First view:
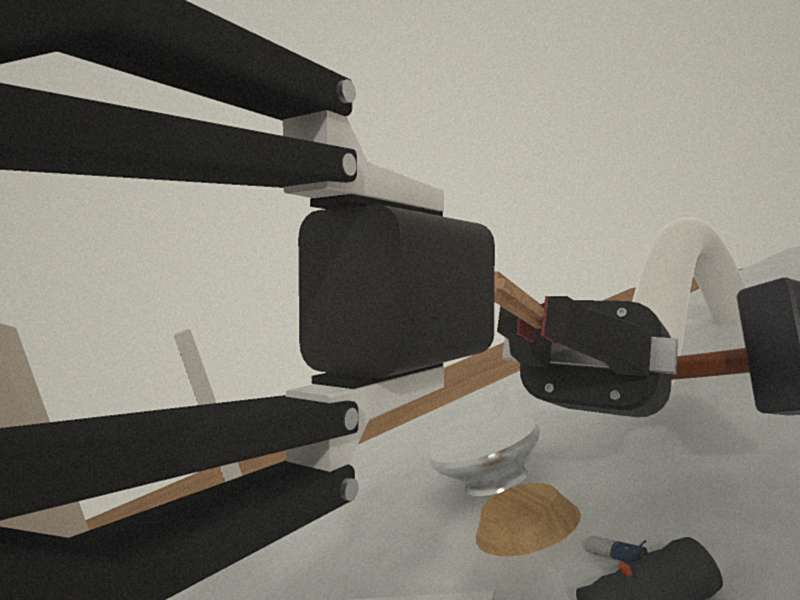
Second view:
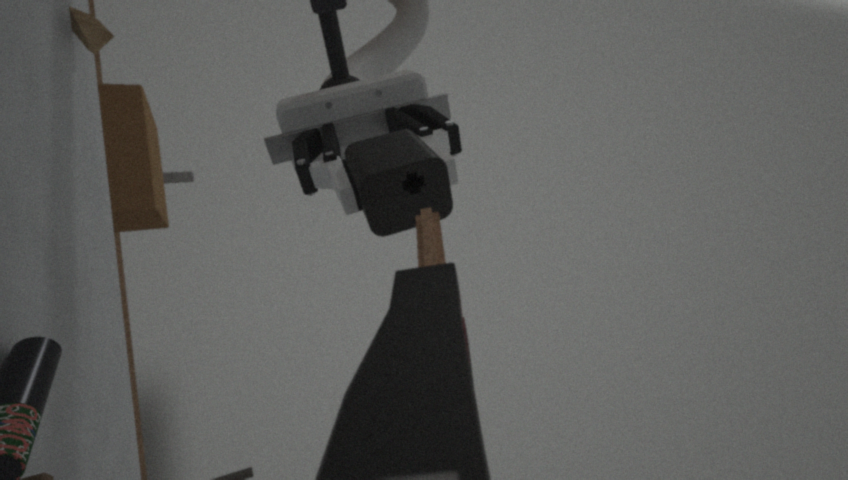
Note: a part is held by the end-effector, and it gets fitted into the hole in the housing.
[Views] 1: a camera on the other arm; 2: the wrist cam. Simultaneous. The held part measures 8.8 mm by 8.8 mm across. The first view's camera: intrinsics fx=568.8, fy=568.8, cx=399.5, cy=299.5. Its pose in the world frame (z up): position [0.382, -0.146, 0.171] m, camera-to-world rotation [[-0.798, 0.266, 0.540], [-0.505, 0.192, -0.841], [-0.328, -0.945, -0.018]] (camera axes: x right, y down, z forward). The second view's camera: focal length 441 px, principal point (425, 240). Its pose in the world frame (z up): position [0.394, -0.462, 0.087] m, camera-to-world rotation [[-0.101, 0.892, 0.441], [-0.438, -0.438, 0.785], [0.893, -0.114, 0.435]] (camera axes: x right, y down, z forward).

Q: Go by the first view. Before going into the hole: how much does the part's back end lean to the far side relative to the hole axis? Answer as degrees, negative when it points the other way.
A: 4
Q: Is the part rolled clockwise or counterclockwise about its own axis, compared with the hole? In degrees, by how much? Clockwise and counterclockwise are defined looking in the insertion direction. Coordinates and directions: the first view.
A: 1 deg counterclockwise
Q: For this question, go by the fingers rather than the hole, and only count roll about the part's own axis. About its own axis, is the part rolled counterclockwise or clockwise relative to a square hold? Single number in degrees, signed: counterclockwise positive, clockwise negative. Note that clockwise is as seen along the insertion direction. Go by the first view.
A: 0
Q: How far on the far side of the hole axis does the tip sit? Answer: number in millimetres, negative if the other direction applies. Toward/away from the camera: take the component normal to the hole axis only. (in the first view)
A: 4.0
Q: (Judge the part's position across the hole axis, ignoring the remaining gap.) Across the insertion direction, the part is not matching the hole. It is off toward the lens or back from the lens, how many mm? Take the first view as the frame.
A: Back from the lens, 4.0 mm.
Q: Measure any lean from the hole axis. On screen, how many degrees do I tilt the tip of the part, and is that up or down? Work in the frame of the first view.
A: 15°, down
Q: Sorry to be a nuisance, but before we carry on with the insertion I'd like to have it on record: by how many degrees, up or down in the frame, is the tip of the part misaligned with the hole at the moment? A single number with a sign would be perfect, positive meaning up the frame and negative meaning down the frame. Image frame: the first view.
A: +15°
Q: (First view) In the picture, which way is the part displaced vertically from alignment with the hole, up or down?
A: Down
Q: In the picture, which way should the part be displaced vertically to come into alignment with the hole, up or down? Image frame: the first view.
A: Up
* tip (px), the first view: (491, 283)
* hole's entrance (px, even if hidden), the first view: (468, 277)
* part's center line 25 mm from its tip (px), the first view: (514, 299)
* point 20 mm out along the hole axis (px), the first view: (496, 277)
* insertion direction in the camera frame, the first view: [-0.55, 0.03, -0.83]
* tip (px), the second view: (427, 217)
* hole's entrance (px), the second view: (413, 183)
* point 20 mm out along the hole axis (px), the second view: (427, 201)
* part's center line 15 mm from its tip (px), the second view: (429, 239)
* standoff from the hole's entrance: 25.1 mm
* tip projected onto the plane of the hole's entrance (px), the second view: (411, 193)
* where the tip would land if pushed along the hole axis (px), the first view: (456, 284)
